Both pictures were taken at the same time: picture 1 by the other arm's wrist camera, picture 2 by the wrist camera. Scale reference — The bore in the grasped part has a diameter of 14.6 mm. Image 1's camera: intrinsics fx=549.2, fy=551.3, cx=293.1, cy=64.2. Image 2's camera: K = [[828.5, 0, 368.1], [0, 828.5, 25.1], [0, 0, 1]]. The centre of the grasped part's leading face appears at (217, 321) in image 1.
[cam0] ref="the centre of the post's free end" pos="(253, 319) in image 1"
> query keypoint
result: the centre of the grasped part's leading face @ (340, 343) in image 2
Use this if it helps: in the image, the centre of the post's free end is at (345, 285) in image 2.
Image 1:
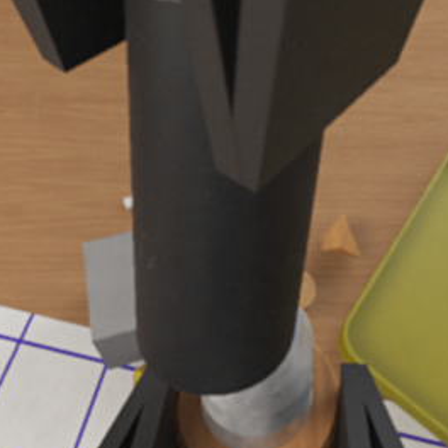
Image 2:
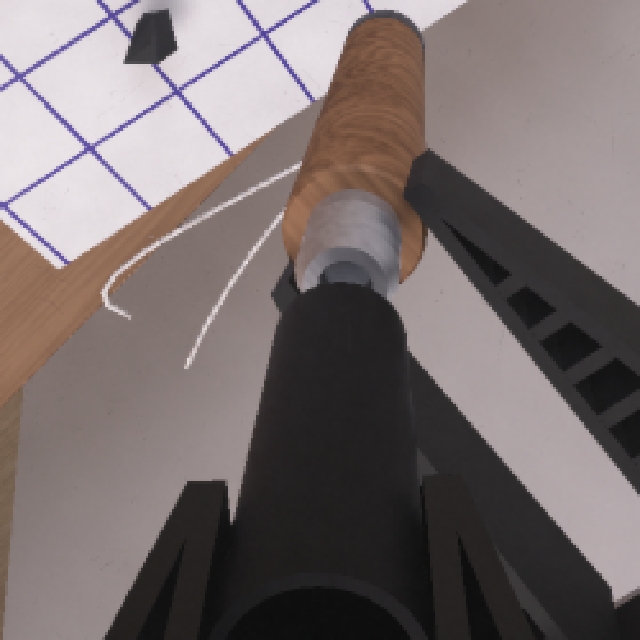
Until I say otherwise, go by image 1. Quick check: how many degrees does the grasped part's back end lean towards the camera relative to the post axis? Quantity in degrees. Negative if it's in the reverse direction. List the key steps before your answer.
Leading end at (217, 321)
10 mm back along its center line: (221, 250)
If it were straight, that would be at (210, 252)
The difference has a component of 0.9 px away from the camera
At about 7.63 px/mm, that's 0.9 / 7.63 = 0.1 mm
Its back end leans asin(0.1 / 10) = 1° that way, so its leading end points towards the camera
Answer: -1
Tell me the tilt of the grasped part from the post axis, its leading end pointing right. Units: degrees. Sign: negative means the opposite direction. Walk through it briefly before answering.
Leading end at (217, 321)
10 mm back along its center line: (221, 250)
If it were straight, that would be at (210, 252)
The difference has a component of 10.6 px right
At about 10.27 px/mm, that's 10.6 / 10.27 = 1.0 mm
Its back end leans asin(1.0 / 10) = 6° that way, so its leading end points left
Answer: -6
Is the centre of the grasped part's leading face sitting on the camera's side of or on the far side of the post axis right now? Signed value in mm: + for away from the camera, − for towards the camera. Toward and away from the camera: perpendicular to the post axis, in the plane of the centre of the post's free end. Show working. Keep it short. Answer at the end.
Image 1: leading end at (217, 321), post at (253, 319)
Image 2: leading end at (340, 343), post at (345, 285)
Let g be the gap along the axis, d the offset away from image 1's camera, and s the offset to the right in image 1
s ≈ -4.1 mm
In image 1 it looks 0.2 mm out along the axis: 0.62 g + 0.79 d + 0.04 s = 0.2
In image 2 it looks 6.9 mm out along the axis: 0.51 g - 0.46 d - 0.72 s = 6.9
Solving: g = 4.8 mm, d = -3.3 mm
Answer: -3.3
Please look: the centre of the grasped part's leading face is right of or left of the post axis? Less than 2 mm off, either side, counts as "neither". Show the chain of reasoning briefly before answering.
Leading end at (217, 321), post at (253, 319)
Gap along the axis ≈ 4.8 mm
Pushed straight on, it lands at (220, 350)
Its miss has a component of 36.1 px left
Scale that way ≈ 8.87 px/mm
Offset = 36.1 / 8.87 = 4.1 mm
Answer: Left
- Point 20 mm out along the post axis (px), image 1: (247, 184)
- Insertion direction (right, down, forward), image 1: [0.00, 0.89, 0.46]
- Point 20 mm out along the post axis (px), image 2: (328, 385)
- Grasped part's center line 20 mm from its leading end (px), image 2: (333, 446)
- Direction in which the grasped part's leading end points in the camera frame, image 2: [0.00, -0.14, 0.99]
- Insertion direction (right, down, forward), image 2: [0.06, -0.23, 0.97]
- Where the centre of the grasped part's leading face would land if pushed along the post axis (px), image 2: (344, 322)
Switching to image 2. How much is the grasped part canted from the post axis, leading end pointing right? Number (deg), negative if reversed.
-3
